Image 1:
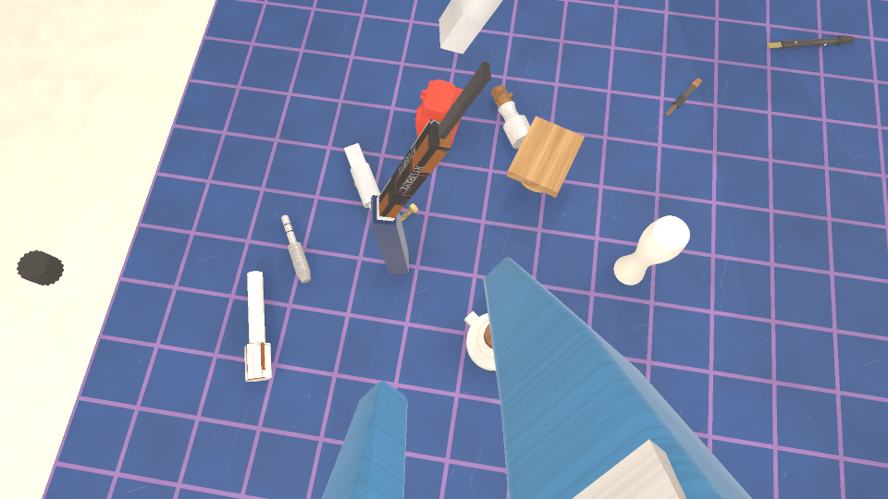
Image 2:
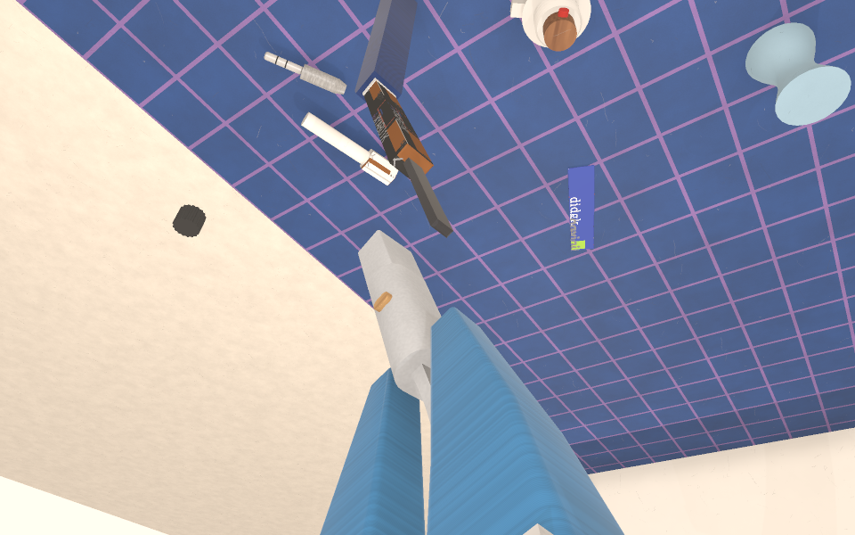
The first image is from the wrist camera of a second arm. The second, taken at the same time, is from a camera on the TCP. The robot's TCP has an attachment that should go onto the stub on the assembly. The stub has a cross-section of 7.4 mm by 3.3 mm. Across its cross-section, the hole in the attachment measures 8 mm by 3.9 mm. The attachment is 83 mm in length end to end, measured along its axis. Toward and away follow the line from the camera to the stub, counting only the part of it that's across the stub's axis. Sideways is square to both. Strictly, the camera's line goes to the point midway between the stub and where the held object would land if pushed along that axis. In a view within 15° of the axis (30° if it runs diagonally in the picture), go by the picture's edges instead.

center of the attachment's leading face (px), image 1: (451, 36)
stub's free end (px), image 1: (488, 68)
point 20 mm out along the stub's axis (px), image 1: (510, 38)
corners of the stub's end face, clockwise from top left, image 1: (485, 62), (489, 63), (490, 74), (486, 73)
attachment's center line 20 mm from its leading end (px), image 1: (473, 4)
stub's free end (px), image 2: (442, 229)
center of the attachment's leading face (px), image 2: (385, 252)
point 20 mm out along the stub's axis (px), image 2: (457, 261)
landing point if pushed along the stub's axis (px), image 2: (384, 250)
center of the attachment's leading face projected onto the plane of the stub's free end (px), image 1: (449, 39)
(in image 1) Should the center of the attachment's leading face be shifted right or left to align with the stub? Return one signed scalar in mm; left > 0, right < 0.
-20
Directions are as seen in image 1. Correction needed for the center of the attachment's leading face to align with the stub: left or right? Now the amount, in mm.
right, 20 mm
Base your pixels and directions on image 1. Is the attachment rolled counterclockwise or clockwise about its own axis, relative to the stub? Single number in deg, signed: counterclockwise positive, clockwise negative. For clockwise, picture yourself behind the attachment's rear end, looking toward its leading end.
0
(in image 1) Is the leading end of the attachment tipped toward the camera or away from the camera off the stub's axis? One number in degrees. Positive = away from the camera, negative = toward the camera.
-2
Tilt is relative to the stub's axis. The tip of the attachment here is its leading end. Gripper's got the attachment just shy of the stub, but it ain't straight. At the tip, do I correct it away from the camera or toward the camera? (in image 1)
Away
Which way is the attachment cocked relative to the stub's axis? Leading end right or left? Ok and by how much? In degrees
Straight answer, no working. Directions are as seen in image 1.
left, 3°
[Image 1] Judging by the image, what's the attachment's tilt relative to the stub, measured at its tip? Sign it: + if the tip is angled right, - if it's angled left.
-3°
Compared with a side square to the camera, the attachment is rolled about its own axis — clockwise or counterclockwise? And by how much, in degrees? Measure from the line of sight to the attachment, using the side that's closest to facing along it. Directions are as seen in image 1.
counterclockwise, 30°
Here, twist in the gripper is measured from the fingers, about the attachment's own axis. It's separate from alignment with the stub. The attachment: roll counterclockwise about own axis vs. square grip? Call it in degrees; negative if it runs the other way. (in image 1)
0
